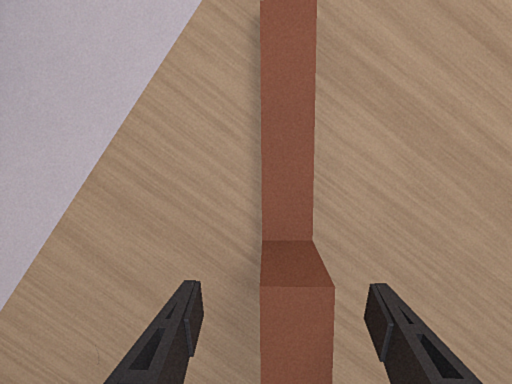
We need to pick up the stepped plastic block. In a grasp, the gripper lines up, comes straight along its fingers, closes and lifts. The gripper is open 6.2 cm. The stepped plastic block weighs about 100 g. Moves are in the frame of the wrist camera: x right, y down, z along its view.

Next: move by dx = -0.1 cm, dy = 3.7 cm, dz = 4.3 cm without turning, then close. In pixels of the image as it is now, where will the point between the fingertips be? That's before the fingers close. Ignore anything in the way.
[273, 339]

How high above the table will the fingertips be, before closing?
2.6 cm

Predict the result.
It's held firmly, and lifts cleanly.

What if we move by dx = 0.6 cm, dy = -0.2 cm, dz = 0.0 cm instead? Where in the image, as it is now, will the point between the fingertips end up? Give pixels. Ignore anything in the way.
[298, 293]

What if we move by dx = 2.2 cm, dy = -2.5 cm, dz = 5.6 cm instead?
[313, 220]

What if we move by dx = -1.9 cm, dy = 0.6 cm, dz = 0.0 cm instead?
[233, 314]

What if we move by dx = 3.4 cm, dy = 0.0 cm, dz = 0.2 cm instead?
[370, 297]
